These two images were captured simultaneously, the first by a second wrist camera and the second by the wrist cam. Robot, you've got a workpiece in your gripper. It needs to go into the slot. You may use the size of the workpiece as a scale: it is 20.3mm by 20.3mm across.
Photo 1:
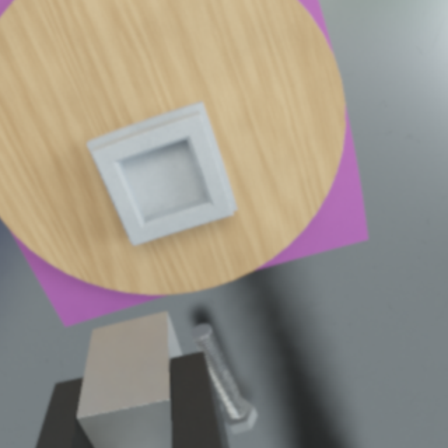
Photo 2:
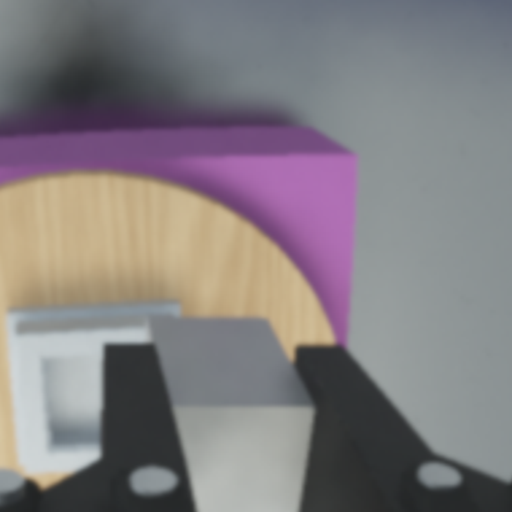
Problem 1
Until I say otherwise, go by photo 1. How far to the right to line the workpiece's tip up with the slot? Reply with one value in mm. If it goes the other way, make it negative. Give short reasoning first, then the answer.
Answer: Tip at (141, 349), slot at (164, 183)
Gap along the axis ≈ 44.7 mm
Pushed straight in, it lands at (146, 268)
Its miss has a component of 15.8 px to the left
Scale that way ≈ 3.04 px/mm
Offset = 15.8 / 3.04 = 5.2 mm
So: 5.2
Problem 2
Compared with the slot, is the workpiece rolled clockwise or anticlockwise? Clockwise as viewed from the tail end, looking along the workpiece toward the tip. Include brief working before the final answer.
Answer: Across its tip, its midline runs from (106, 358) to (177, 341)
Matched to the slot, that would run from (106, 359) to (177, 339)
So it's rolled about 3° clockwise
So: clockwise
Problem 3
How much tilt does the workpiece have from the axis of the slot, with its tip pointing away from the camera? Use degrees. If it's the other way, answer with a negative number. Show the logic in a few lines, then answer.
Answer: Tip at (141, 349)
30 mm back along its center line: (137, 433)
If it were straight, that would be at (136, 434)
The difference has a component of 1.4 px nearer to the camera
At about 2.93 px/mm, that's 1.4 / 2.93 = 0.5 mm
Its tail end leans asin(0.5 / 30) = 1° that way, so its tip points further from the camera
So: 1
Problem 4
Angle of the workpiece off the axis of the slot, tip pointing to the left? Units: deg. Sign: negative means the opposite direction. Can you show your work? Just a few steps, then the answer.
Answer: Tip at (141, 349)
30 mm back along its center line: (137, 433)
If it were straight, that would be at (136, 434)
The difference has a component of 1.1 px to the right
At about 4.5 px/mm, that's 1.1 / 4.5 = 0.2 mm
Its tail end leans asin(0.2 / 30) = 0° that way
So: 0
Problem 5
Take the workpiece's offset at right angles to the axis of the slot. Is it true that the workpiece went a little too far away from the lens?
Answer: Yes
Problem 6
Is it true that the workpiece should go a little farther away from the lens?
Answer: No
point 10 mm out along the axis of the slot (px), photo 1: (164, 194)
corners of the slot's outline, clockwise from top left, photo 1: (117, 163), (187, 139), (209, 203), (143, 224)
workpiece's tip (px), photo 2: (202, 372)
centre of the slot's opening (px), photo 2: (98, 402)
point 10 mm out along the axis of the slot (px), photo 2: (100, 423)
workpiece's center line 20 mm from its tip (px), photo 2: (221, 429)
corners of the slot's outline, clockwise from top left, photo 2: (45, 360), (147, 354), (148, 443), (51, 449)
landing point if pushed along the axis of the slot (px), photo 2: (170, 284)
